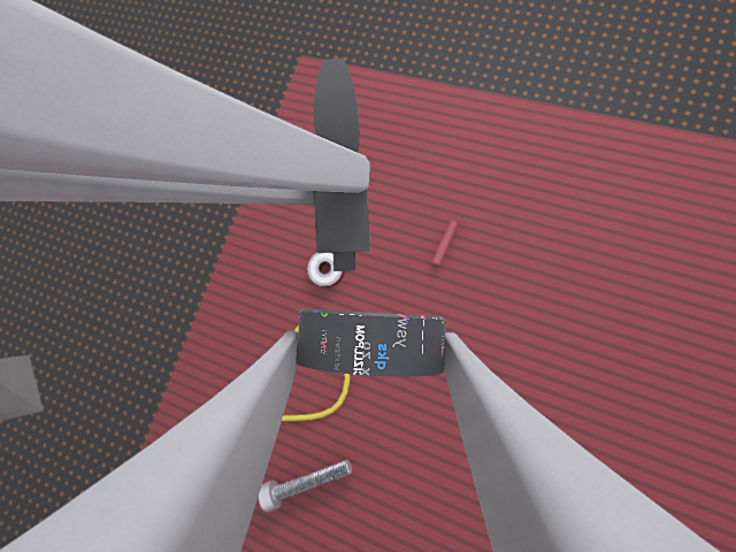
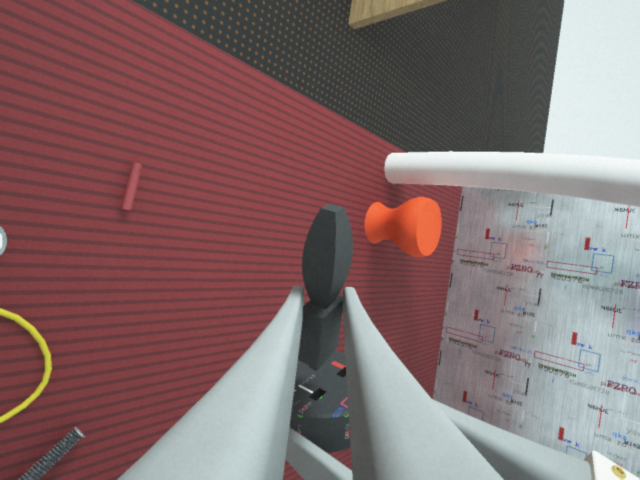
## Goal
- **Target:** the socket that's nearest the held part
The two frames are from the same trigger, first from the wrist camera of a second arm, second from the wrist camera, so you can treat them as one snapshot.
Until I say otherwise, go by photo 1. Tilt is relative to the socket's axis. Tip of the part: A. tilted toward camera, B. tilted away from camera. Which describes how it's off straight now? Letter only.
B
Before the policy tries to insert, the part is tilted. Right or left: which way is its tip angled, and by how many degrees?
Right, 6 degrees
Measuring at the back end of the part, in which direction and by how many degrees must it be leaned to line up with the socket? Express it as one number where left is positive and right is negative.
-6°
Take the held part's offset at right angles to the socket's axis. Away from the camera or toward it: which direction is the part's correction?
Toward the camera.
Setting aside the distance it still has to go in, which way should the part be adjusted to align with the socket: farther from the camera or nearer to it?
Nearer
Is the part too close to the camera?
No.
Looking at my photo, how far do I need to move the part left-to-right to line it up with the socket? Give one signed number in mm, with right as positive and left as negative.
-0.8 mm
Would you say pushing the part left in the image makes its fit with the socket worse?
No
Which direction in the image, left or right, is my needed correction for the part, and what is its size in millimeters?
Left, 0.8 mm
